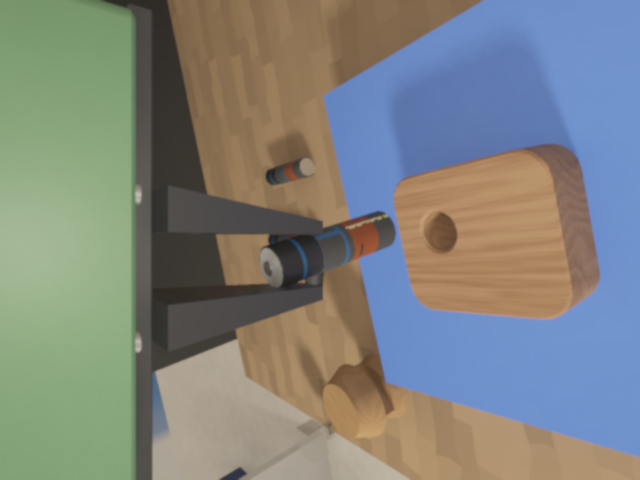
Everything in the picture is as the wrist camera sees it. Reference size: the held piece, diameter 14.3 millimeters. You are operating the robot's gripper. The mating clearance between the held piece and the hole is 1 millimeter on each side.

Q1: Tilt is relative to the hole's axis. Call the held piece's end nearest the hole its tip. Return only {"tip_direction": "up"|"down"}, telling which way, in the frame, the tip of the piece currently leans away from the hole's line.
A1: {"tip_direction": "up"}
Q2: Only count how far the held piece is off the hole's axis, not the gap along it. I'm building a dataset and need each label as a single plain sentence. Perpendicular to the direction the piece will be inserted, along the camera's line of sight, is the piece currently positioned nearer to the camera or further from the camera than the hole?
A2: It is positioned further from the camera.
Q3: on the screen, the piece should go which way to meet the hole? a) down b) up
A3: a
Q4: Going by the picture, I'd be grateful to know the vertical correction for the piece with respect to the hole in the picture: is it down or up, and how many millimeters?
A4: Down, 7.5 mm
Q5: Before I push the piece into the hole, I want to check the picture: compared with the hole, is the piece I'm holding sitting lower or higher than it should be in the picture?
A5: higher
